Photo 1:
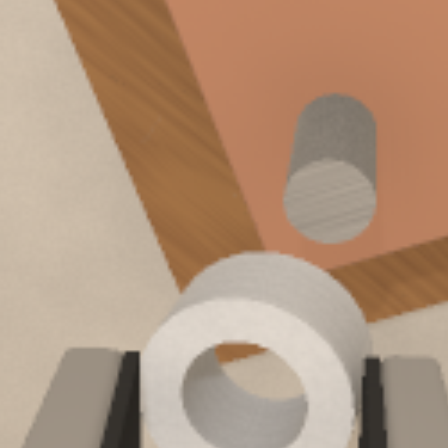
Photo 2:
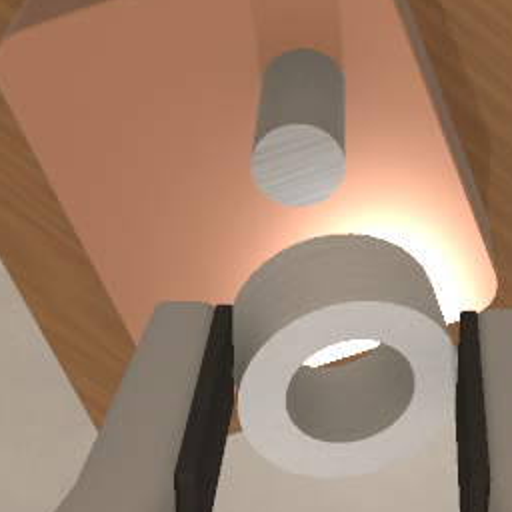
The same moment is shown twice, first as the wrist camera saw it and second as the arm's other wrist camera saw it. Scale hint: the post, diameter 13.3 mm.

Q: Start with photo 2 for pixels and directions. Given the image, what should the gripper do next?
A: Tilt the grasped collar's back end 9 deg left and 3 deg closer to the camera, pivoting on its leading end. Shift the grasped collar 5.2 mm left and 0.8 mm farther from the camera. Then push it straight on.
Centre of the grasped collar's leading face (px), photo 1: (271, 346)
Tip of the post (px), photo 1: (329, 202)
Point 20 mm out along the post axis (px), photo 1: (323, 269)
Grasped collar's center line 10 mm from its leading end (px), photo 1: (249, 389)
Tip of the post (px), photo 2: (298, 166)
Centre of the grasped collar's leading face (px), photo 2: (333, 319)
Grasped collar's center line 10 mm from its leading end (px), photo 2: (347, 377)
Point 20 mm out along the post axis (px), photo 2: (293, 242)
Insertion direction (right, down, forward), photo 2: [-0.08, -0.39, 0.92]
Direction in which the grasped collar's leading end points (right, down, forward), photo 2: [-0.23, -0.44, 0.86]
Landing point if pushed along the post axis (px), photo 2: (335, 162)
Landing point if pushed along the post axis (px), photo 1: (293, 204)
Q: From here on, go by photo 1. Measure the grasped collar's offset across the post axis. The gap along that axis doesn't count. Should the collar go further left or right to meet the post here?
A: right
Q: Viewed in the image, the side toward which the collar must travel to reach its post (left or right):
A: Right
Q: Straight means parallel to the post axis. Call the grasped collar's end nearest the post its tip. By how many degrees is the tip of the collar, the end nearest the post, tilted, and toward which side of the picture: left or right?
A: 9° to the right
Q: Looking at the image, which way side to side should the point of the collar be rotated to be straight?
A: Left
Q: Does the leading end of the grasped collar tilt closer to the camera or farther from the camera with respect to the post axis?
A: Farther
